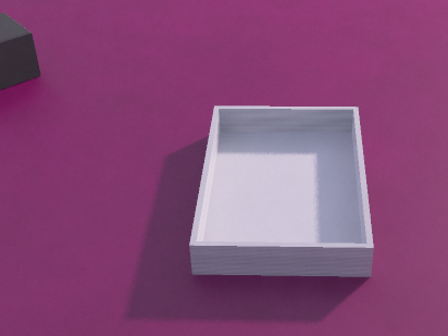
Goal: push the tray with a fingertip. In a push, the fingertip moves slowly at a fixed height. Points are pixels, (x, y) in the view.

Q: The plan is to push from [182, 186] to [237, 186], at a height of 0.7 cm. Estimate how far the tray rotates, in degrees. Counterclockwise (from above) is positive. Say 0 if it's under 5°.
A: 0

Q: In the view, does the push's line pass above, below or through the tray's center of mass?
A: Through it

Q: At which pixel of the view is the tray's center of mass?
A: [283, 187]

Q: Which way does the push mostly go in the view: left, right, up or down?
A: right
